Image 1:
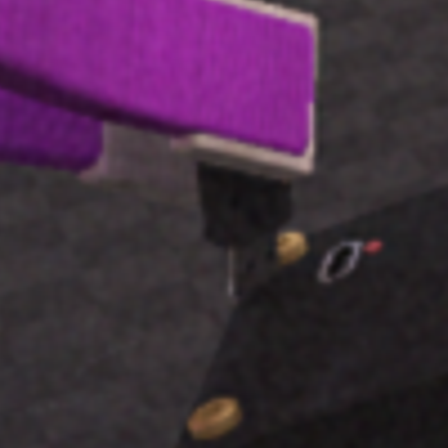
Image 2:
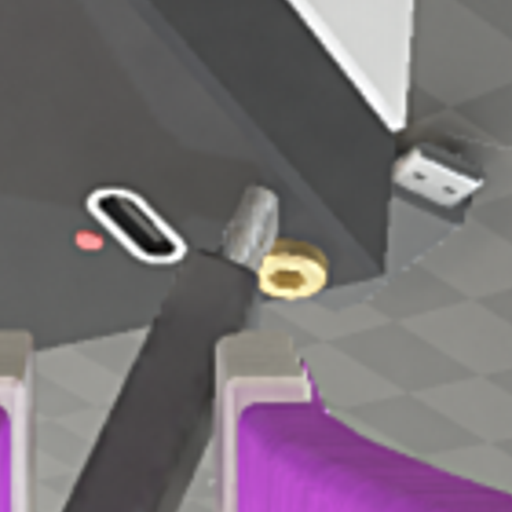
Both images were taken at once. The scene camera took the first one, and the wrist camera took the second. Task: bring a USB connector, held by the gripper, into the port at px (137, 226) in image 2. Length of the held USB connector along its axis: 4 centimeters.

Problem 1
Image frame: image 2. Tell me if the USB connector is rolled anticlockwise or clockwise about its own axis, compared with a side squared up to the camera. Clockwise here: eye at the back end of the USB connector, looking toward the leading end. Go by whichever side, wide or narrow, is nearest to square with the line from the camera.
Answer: anticlockwise
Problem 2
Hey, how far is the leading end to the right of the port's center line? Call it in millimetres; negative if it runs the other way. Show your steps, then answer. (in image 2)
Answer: Leading end at (263, 209), port at (137, 226)
Gap along the axis ≈ 0.9 mm
Pushed straight in, it lands at (264, 199)
Its miss has a component of 122.7 px to the right
Scale that way ≈ 13.11 px/mm
Offset = 122.7 / 13.11 = 9.4 mm
Answer: 9.4
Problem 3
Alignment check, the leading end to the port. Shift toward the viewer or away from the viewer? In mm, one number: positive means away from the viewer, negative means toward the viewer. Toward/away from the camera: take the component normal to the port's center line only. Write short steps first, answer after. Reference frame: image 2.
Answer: Image 2: leading end at (263, 209), port at (137, 226)
Image 1: leading end at (255, 282), port at (340, 260)
Let g be the gap along the axis, d the offset away from image 2's camera, and s the offset to the right in image 2
s ≈ 9.4 mm
In image 2 it looks -2.7 mm out along the axis: 0.83 g + 0.56 d - 0.02 s = -2.7
In image 1 it looks -10.4 mm across the axis (right is positive): 0.8 d - 0.61 s = -10.4
Solving: g = 0.9 mm, d = -5.8 mm
Answer: 5.8
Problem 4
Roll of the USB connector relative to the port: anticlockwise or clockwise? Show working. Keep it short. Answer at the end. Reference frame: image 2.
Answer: Across its leading end, its midline runs from (248, 203) to (278, 215)
Matched to the port, that would run from (250, 208) to (276, 210)
So it's rolled about 32° clockwise
Answer: clockwise
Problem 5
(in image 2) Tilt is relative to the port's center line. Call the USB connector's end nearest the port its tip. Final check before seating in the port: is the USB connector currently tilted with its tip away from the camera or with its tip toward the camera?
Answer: It is tilted with its tip 10° toward the camera.
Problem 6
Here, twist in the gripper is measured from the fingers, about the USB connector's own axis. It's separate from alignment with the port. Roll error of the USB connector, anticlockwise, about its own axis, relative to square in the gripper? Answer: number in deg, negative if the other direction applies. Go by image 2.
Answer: 3
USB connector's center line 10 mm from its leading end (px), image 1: (247, 207)
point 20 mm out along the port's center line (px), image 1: (272, 116)
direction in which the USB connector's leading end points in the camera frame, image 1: [0.06, 0.95, 0.32]
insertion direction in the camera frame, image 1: [0.39, 0.89, 0.25]
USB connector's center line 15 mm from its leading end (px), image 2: (182, 381)
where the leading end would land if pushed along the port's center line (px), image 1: (258, 288)
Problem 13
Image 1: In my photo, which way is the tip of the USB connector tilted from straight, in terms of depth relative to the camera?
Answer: Away from the camera
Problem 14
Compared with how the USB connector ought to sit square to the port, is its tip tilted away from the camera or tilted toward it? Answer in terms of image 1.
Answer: Away from the camera
